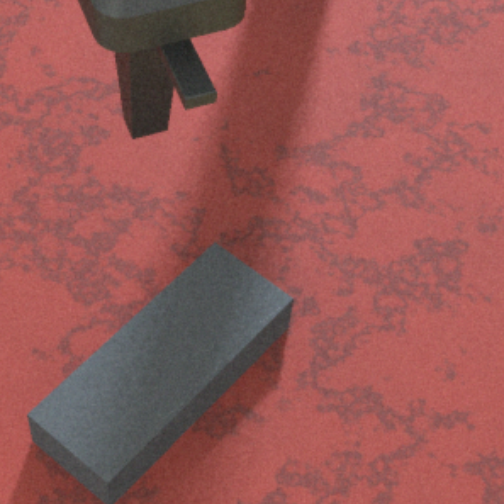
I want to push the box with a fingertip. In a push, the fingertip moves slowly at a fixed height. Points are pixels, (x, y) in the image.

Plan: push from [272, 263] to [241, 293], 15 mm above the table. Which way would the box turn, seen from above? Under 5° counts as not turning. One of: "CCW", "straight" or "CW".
straight
